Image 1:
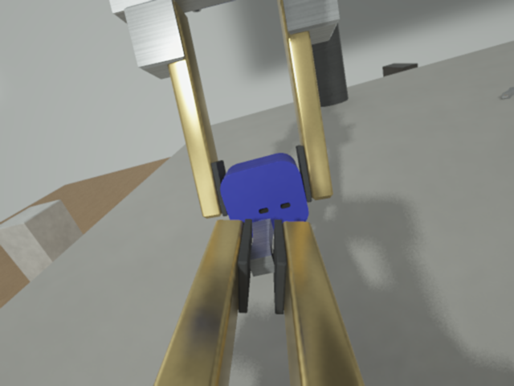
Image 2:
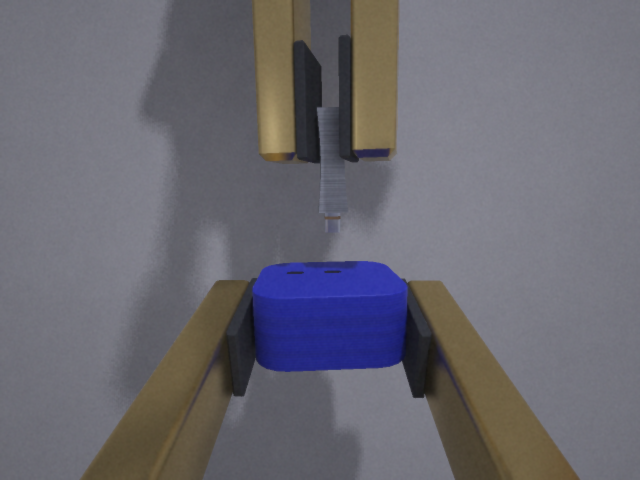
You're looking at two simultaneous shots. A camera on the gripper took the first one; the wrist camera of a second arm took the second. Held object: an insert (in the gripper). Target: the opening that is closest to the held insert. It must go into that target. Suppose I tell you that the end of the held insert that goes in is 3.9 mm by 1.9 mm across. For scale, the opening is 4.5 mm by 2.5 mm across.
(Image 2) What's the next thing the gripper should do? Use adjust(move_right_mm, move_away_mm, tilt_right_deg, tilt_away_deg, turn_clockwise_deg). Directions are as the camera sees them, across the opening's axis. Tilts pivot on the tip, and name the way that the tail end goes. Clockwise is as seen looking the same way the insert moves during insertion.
adjust(-0.1, 0.1, 0, 0, 0)
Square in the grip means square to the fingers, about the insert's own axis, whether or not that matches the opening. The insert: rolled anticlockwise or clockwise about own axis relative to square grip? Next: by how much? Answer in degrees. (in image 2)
Unclear from this view: probably between 8° anticlockwise and 36° anticlockwise. I'd look again from closer, or from another side.
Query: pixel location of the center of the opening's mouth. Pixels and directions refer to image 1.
(263, 210)
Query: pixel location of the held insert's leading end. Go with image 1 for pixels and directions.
(263, 221)
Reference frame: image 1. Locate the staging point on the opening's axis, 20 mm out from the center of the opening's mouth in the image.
(263, 233)
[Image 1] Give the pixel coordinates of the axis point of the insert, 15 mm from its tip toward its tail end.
(262, 241)
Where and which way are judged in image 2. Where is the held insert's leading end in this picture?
(332, 232)
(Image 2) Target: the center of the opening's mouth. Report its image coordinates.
(332, 271)
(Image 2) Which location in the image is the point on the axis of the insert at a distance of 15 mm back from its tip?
(332, 171)
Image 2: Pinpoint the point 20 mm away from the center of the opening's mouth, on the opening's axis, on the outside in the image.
(331, 193)
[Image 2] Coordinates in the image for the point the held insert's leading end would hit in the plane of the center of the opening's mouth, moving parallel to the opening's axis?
(333, 271)
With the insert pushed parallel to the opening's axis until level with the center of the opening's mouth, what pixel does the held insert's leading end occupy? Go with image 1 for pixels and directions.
(263, 210)
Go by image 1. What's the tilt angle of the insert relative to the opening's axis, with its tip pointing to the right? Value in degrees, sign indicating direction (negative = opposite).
0
